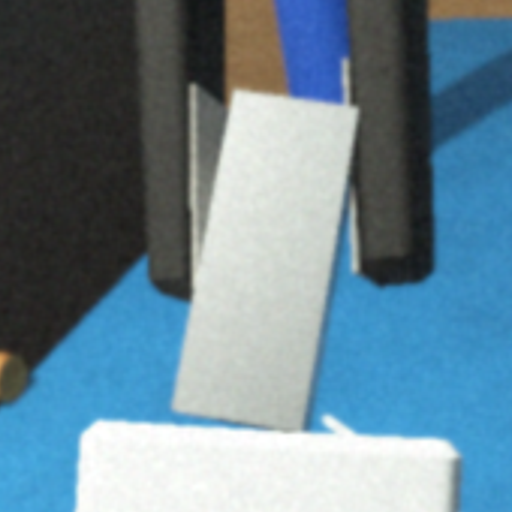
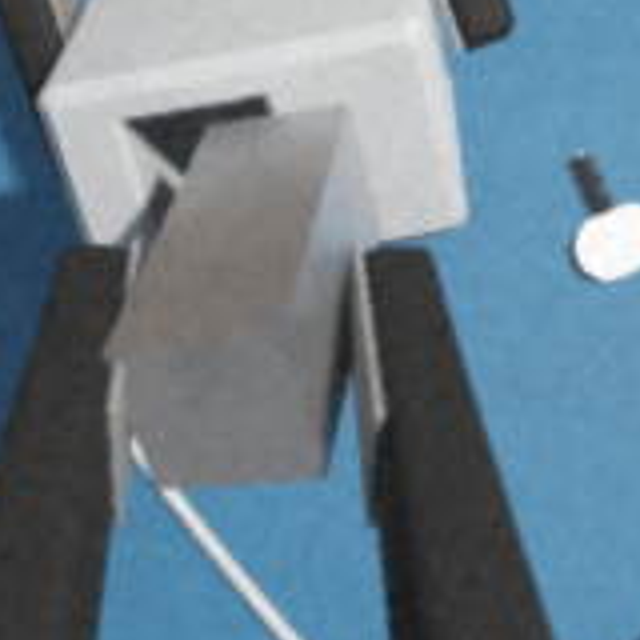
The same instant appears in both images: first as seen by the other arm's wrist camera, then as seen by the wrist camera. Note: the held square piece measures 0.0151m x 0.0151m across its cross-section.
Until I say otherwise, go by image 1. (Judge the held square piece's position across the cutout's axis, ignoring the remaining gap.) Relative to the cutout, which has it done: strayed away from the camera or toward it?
away

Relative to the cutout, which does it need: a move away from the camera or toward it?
toward

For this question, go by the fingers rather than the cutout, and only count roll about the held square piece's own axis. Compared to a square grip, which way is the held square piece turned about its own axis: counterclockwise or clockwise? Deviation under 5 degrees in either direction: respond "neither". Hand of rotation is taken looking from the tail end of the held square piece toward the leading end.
Counterclockwise

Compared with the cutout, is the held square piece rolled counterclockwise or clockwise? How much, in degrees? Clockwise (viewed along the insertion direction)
Counterclockwise, 2 degrees
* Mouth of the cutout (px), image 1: [319, 437]
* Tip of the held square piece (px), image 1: [243, 424]
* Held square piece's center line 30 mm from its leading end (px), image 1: [288, 186]
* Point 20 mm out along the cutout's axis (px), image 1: [327, 271]
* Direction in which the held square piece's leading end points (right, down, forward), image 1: [-0.18, 0.98, -0.11]
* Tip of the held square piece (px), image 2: [296, 176]
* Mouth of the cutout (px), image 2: [209, 176]
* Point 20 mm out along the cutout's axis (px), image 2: [186, 280]
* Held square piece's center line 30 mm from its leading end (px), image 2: [237, 353]
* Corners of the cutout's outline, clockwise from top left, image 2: [120, 126], [262, 100], [296, 224], [159, 247]
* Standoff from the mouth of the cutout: 1.1 mm
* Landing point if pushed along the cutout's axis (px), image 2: [297, 171]
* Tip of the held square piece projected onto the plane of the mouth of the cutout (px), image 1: [243, 433]

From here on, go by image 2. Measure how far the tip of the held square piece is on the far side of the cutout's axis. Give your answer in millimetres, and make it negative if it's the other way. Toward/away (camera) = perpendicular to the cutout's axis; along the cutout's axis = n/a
-2.3

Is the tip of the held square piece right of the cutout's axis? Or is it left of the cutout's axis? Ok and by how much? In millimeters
Right, 9.1 mm

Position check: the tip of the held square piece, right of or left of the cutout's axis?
Right
